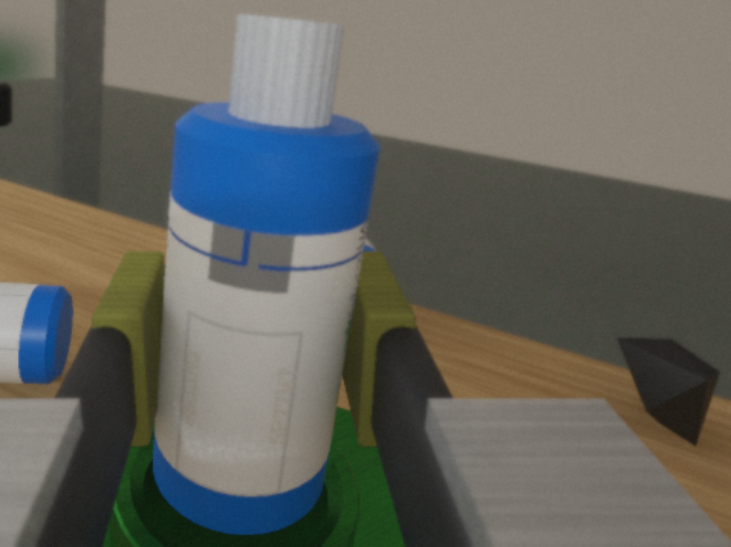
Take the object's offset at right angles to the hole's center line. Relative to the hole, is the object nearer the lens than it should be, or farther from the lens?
Nearer

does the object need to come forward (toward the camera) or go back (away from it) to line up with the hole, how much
back, 2 mm

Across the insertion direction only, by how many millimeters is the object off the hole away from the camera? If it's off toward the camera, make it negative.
-2 mm
